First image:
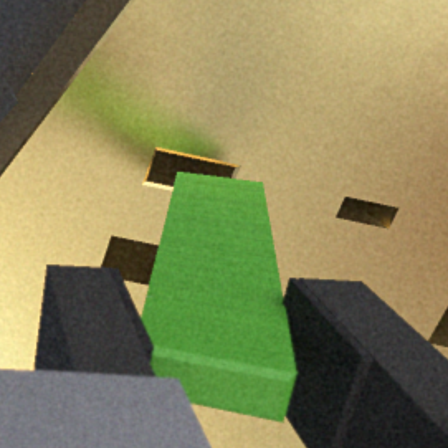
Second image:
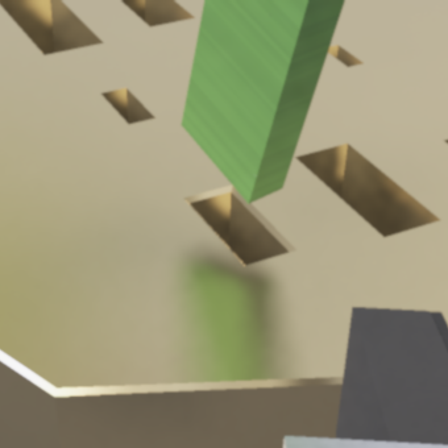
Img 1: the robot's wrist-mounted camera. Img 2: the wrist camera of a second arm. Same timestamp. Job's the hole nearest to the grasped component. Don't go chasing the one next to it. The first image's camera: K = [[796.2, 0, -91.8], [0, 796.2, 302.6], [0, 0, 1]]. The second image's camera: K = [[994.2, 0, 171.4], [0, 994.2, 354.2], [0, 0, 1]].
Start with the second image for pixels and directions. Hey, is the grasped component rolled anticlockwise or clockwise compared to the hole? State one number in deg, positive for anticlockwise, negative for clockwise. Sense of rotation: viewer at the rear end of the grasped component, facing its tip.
+9

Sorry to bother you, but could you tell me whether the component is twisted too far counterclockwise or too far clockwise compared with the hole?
Counterclockwise

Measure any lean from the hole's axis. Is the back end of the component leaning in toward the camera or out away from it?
toward

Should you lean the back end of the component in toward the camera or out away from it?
away

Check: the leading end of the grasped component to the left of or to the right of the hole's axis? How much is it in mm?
Left, 2 mm

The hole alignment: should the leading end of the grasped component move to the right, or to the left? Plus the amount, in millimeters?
Right, 2 mm

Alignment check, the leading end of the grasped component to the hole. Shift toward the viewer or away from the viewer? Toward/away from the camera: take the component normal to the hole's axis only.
Toward

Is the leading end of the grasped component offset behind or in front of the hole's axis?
Behind

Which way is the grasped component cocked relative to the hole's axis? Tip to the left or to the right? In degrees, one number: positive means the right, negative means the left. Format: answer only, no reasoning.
-9
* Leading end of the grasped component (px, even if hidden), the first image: (216, 190)
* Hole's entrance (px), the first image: (191, 175)
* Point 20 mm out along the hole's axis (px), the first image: (213, 199)
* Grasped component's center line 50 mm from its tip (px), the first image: (213, 249)
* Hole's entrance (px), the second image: (238, 223)
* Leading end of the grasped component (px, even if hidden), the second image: (230, 160)
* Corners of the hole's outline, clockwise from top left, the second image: (189, 199), (231, 187), (290, 248), (246, 262)
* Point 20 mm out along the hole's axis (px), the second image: (243, 122)
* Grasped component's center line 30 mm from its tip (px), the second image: (266, 20)
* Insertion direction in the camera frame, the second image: [0.00, 0.75, 0.67]
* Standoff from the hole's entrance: 11 mm
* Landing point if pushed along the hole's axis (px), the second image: (228, 213)
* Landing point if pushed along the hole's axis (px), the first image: (204, 177)

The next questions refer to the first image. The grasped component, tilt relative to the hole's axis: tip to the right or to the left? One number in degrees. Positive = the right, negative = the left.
+18

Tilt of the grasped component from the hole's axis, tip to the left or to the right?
Right

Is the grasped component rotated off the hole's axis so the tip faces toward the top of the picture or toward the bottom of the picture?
Down

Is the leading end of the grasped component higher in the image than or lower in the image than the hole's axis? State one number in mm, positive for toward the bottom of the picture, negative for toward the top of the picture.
0
